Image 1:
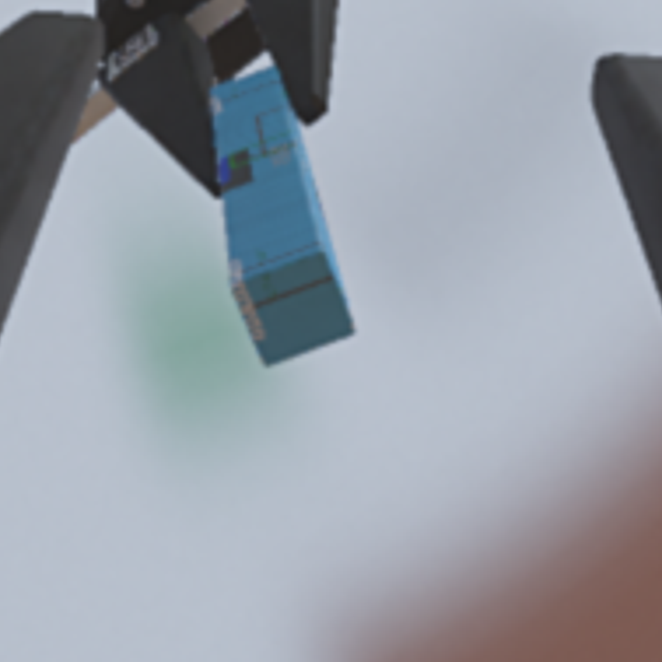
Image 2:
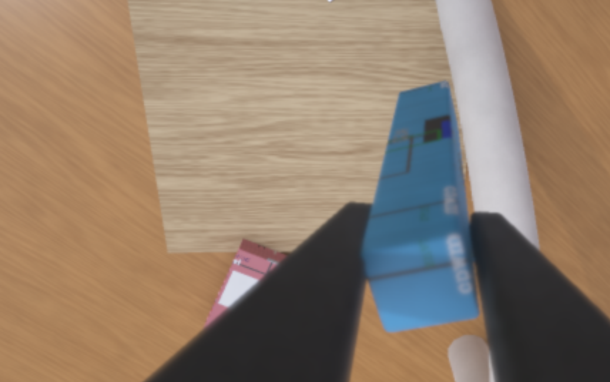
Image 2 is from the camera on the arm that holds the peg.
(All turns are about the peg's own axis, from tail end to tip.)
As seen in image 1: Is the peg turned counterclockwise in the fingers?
no
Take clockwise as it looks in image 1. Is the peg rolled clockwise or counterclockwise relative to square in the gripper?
clockwise
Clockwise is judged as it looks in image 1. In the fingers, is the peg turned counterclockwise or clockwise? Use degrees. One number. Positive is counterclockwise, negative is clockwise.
-18
